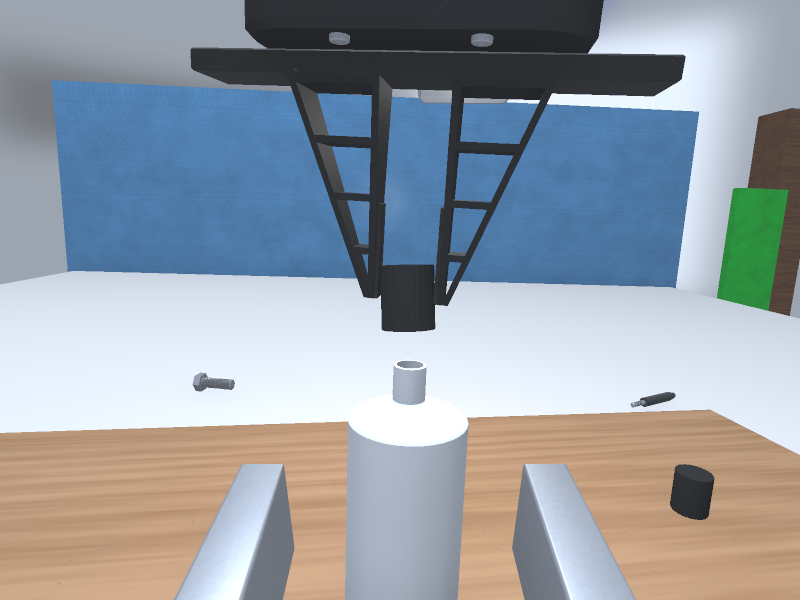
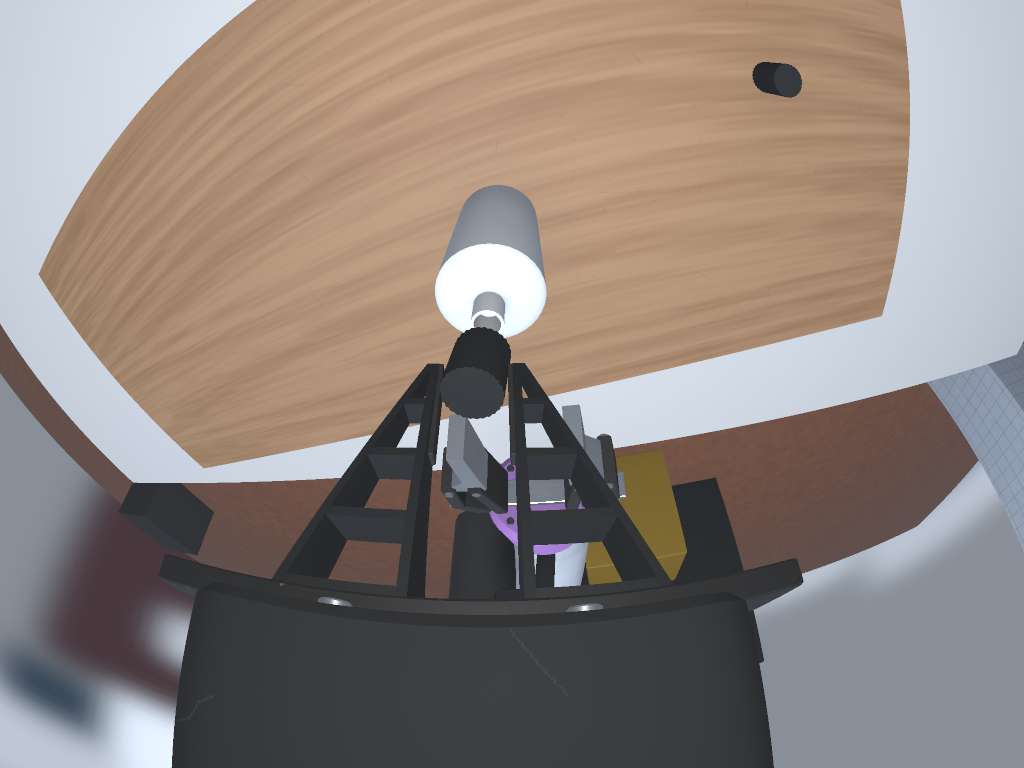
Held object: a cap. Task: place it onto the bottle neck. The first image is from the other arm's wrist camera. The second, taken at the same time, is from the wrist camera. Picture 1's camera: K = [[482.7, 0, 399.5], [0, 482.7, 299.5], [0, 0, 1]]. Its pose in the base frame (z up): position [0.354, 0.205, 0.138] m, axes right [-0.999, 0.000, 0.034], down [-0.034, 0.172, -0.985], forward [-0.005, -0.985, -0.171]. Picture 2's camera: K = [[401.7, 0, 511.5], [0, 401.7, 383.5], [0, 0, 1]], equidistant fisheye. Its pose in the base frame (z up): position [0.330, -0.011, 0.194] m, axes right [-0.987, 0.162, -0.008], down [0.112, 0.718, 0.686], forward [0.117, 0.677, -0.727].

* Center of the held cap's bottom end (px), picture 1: [408, 329]
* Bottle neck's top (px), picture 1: [410, 364]
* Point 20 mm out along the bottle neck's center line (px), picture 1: [412, 302]
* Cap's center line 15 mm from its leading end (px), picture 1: [407, 280]
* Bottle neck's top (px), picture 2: [487, 324]
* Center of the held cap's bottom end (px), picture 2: [482, 352]
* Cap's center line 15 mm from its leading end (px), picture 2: [474, 382]
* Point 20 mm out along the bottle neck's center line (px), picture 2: [483, 367]
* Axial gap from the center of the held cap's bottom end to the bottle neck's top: 11.8 mm
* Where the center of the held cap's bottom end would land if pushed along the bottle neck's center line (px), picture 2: [485, 328]
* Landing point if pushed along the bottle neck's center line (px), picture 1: [407, 365]
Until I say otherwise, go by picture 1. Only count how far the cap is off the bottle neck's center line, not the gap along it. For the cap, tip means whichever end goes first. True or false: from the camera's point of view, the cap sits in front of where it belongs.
True
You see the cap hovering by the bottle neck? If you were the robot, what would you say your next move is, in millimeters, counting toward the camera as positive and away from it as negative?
-1.3 mm
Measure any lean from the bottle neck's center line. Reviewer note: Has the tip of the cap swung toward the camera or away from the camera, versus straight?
The tip has swung 7.1° toward the camera.
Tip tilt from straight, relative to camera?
7.1° toward the camera.
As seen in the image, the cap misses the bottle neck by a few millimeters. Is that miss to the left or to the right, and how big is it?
To the left, 0.9 mm
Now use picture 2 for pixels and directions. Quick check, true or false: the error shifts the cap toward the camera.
False
